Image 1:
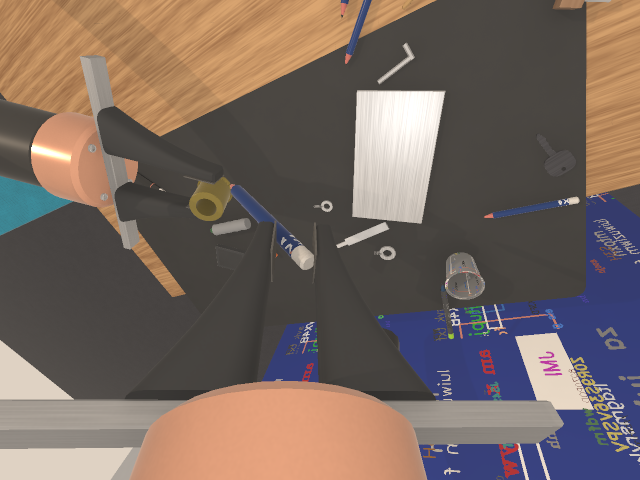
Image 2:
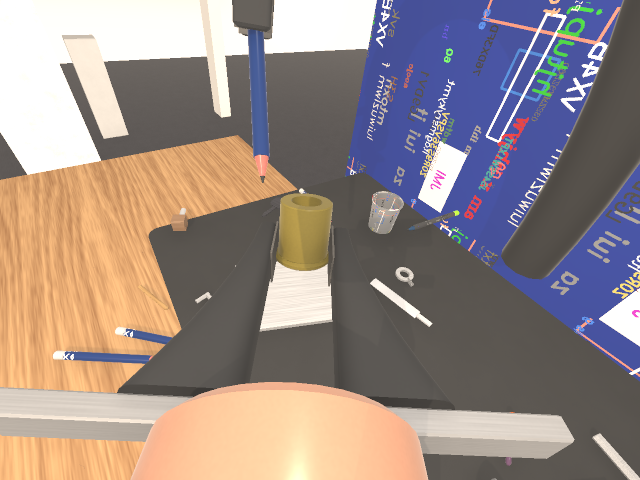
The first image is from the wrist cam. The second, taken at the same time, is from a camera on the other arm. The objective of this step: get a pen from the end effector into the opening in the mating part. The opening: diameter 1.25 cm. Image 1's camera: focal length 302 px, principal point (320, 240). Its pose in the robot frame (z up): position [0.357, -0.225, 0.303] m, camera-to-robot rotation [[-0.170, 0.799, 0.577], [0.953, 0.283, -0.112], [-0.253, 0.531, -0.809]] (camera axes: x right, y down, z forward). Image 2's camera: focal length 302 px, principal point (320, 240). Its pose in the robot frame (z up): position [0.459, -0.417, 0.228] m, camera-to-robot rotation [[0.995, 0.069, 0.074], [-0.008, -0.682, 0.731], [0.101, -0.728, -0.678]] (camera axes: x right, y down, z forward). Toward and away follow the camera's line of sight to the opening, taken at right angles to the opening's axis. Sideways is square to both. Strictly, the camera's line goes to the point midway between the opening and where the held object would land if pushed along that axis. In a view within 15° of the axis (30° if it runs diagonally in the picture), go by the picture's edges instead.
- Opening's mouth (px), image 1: (206, 207)
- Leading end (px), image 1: (230, 184)
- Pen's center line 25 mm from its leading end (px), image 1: (246, 200)
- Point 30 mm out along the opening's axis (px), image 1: (191, 235)
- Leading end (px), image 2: (262, 182)
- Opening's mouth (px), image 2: (306, 201)
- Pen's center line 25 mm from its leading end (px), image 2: (260, 126)
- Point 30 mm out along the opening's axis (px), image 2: (313, 119)
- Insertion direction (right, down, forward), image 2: [-0.09, 0.90, 0.43]
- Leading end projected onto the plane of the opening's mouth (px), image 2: (262, 186)
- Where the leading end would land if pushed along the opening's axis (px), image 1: (230, 182)

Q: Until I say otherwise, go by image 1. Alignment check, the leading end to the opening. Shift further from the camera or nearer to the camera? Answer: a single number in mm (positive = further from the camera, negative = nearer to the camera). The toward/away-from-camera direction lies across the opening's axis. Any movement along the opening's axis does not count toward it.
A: +23.5

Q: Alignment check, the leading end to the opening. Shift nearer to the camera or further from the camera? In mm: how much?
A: 23.5 mm further

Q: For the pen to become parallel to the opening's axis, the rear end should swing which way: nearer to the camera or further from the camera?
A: Further

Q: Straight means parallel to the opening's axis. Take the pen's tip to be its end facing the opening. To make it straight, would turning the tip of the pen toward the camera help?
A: Yes

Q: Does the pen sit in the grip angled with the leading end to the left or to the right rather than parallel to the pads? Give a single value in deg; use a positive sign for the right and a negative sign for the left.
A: -30

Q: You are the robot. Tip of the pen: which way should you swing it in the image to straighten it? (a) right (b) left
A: a

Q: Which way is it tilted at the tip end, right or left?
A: left

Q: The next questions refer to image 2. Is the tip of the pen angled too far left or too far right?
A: Too far right

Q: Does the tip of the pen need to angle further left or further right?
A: Further left
